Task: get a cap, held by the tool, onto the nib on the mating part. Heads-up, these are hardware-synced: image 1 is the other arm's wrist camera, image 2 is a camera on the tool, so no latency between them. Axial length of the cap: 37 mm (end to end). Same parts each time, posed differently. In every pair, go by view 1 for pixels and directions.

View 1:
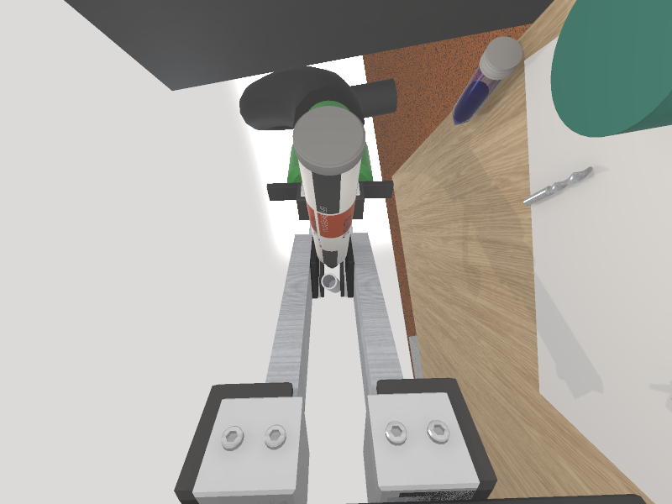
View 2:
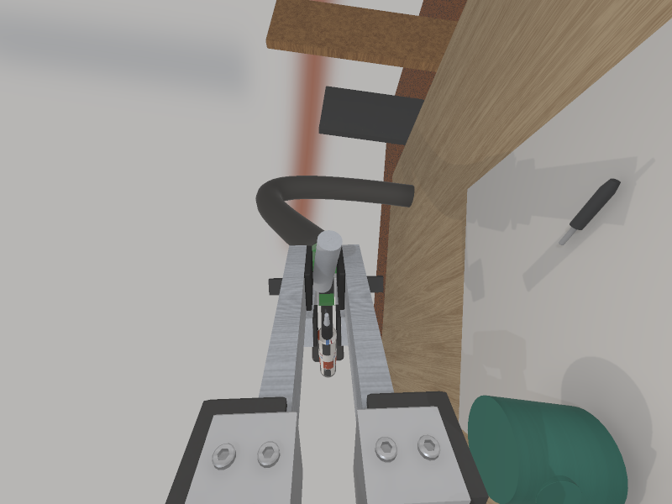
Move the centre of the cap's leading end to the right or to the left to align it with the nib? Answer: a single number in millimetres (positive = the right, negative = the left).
+2.0
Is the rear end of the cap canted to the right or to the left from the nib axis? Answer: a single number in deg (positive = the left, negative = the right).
-6
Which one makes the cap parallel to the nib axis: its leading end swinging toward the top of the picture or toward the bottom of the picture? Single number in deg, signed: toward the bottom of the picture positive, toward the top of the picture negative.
-5
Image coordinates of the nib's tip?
(332, 266)
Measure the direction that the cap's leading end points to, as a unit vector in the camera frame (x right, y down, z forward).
[-0.10, -0.20, -0.98]

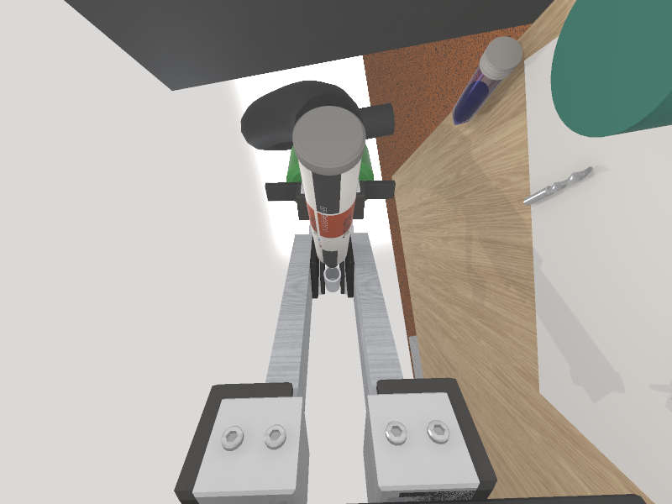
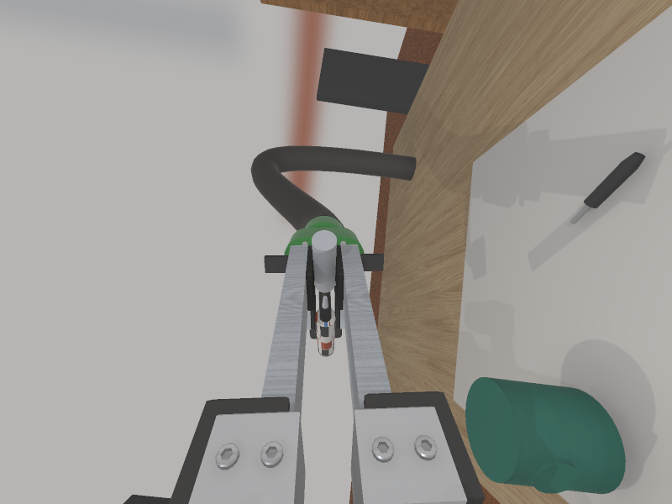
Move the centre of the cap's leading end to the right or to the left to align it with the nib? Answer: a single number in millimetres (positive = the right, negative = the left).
-0.1
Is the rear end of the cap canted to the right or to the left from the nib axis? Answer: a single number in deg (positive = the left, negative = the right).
0
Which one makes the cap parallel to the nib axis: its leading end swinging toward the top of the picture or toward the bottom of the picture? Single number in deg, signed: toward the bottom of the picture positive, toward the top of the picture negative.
0
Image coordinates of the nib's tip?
(332, 266)
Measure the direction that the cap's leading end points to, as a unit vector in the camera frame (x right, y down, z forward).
[0.01, -0.29, -0.96]
